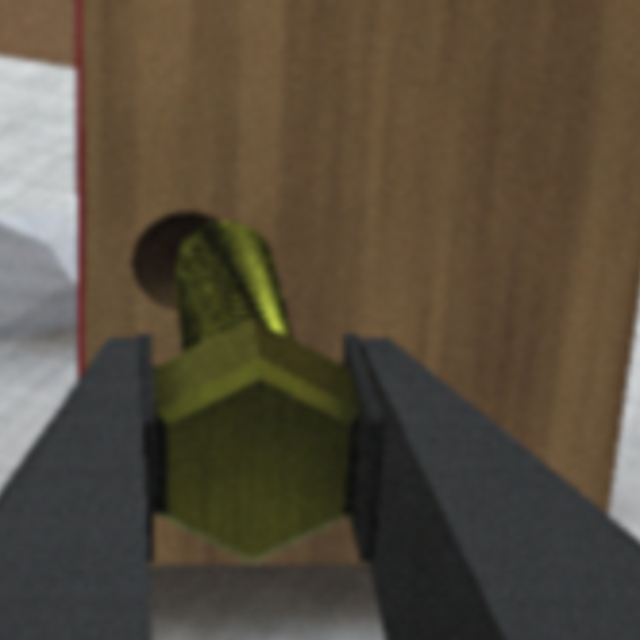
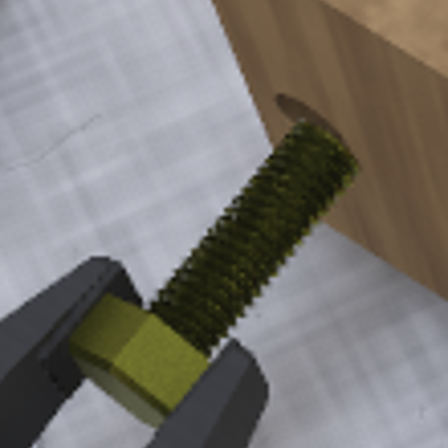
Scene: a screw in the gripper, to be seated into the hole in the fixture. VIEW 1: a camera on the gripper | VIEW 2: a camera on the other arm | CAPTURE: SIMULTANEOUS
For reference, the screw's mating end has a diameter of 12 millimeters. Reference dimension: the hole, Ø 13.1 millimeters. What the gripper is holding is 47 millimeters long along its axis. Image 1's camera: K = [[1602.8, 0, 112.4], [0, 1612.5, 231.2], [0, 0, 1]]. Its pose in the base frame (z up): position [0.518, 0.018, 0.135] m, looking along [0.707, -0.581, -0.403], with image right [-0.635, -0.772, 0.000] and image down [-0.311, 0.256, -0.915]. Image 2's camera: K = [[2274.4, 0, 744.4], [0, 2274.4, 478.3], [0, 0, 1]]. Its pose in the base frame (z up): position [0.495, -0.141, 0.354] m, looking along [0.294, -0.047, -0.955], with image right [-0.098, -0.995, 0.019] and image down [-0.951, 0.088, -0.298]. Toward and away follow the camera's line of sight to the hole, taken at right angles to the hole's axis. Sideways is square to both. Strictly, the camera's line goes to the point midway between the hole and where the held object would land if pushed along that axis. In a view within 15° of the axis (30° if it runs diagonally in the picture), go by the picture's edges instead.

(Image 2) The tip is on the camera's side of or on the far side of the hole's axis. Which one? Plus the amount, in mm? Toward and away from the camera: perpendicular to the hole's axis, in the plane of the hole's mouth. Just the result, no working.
camera's side, 2.0 mm
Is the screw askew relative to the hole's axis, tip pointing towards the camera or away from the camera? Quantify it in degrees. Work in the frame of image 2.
away, 1 degree
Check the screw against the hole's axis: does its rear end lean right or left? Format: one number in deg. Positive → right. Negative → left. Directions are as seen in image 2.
-1
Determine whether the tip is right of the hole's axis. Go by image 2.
yes
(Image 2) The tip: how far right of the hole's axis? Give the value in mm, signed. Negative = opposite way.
3.9
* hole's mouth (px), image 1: [186, 262]
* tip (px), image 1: [224, 265]
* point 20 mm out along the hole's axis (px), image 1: [195, 340]
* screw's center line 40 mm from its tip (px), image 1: [251, 433]
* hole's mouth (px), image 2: [312, 124]
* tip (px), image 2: [329, 147]
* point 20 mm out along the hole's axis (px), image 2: [228, 230]
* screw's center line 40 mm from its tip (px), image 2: [155, 360]
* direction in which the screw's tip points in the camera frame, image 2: [0.56, -0.78, 0.28]
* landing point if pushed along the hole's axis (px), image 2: [336, 138]
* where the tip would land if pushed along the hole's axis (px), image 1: [223, 259]
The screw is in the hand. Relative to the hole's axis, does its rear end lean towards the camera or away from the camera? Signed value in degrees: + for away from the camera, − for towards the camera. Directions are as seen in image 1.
-1
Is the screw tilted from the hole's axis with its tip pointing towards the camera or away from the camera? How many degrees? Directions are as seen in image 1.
away, 1 degree
